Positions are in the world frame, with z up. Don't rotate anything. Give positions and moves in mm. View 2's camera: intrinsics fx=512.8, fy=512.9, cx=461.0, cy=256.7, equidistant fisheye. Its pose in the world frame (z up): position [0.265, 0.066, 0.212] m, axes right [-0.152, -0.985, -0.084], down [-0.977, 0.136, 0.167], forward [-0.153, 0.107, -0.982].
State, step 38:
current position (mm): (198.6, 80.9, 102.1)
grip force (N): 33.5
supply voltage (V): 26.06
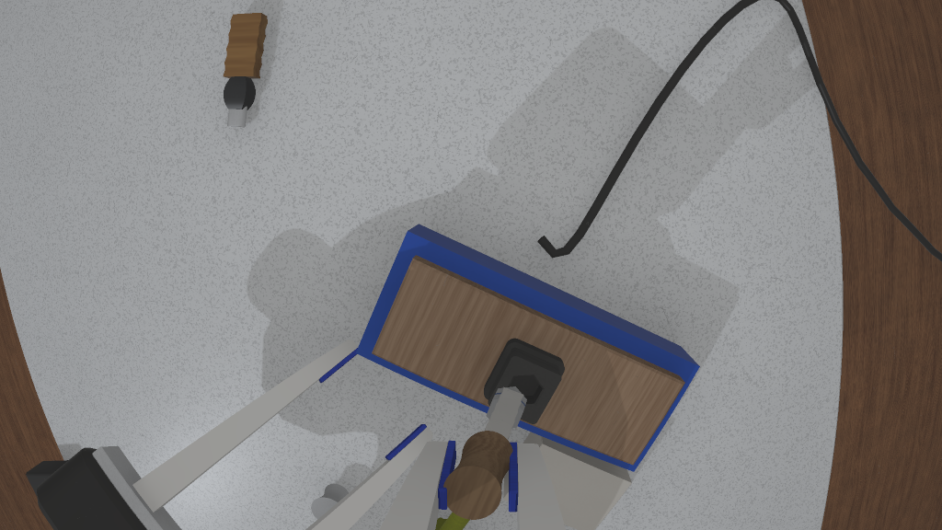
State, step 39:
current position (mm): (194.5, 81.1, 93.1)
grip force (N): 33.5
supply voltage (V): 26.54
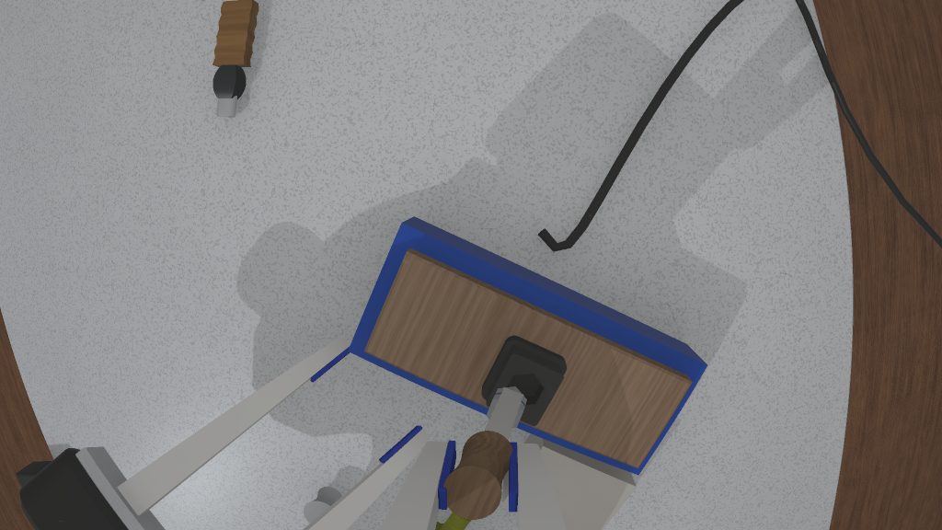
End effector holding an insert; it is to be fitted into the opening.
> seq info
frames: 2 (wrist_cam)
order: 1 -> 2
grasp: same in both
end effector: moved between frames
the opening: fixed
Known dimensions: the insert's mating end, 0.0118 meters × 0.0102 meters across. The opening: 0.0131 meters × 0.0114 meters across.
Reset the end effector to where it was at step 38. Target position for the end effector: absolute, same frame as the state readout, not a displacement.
(198.6, 80.9, 102.1)
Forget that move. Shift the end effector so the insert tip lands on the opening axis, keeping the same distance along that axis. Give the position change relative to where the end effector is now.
(-0.7, -5.2, 0.0)
